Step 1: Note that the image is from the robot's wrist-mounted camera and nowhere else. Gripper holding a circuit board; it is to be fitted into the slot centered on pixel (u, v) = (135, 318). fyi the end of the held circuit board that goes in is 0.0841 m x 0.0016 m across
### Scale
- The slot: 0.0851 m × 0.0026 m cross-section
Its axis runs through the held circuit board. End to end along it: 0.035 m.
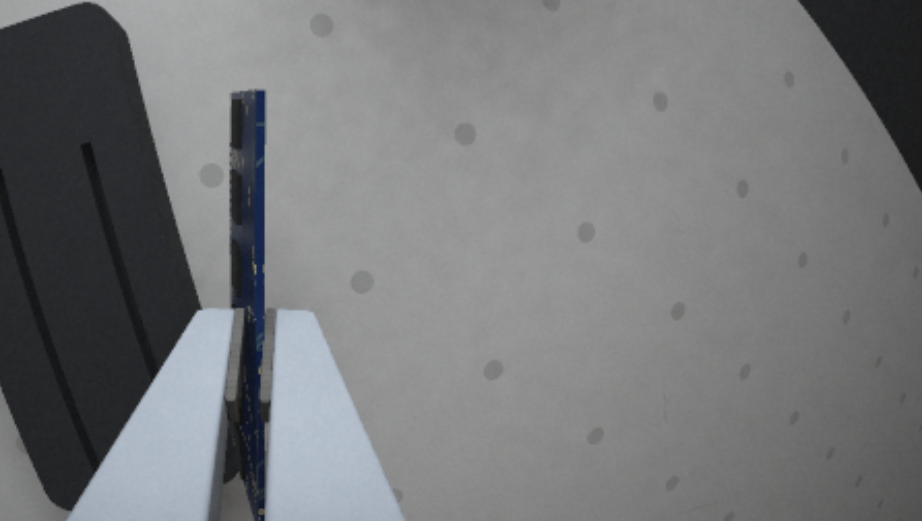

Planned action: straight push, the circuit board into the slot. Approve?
Not yet. Swing the circuit board's rear end 8 degrees left and 5 degrees up in the image, pivoting on its leading end. Twist it 15 degrees counterclockwise, as seen from its rear end. Shift the circuit board 23.4 mm left and 9.8 mm down in the image. Then push it straight in.

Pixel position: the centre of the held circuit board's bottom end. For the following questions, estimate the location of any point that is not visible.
[233, 283]

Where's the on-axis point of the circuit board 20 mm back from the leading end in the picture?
[246, 313]

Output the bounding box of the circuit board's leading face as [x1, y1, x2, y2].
[230, 102, 240, 438]

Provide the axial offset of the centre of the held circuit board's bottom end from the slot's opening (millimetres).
5.4

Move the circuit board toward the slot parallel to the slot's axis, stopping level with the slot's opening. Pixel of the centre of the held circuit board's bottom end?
[234, 278]

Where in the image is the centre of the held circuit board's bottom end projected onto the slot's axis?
[131, 324]

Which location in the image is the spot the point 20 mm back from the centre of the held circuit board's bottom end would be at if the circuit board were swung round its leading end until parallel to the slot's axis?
[231, 306]
